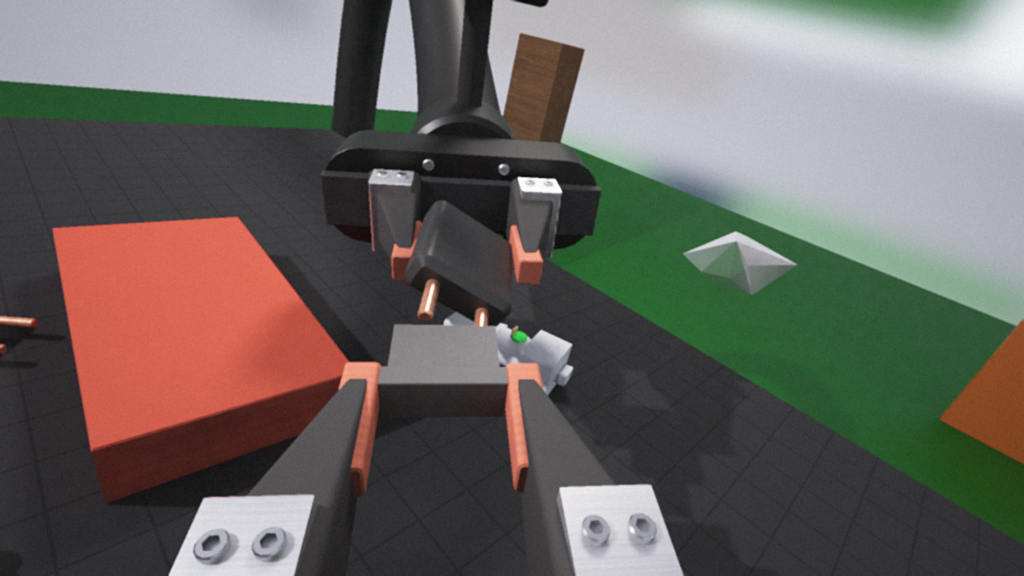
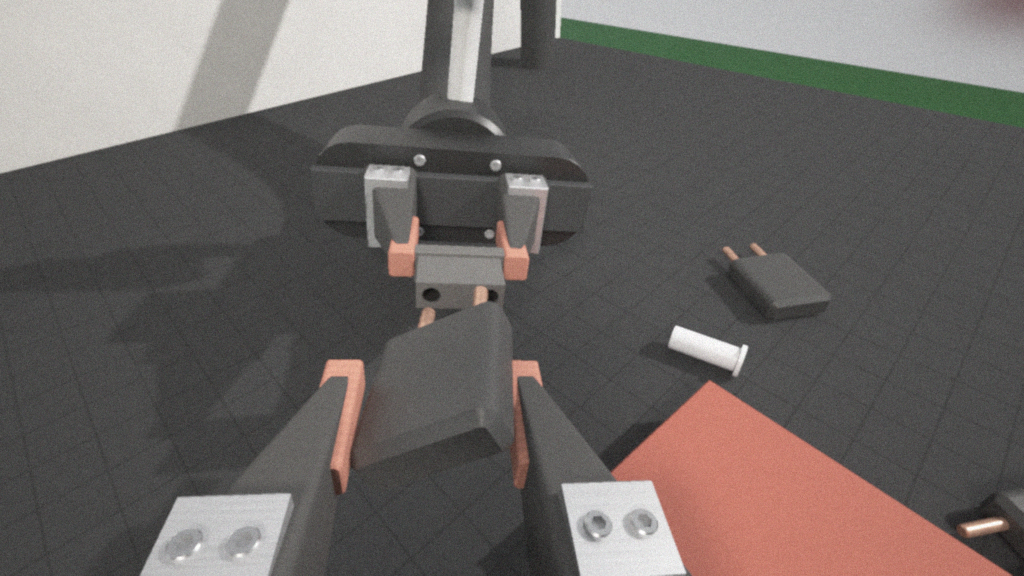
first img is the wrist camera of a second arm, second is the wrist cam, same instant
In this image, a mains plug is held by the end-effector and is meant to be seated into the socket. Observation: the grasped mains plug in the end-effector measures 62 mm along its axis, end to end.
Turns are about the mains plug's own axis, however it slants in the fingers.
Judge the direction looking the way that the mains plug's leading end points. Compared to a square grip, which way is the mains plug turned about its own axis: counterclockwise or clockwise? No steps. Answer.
Counterclockwise
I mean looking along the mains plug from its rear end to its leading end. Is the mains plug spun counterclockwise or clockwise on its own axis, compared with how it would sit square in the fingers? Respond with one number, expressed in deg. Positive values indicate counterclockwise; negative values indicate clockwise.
30.8
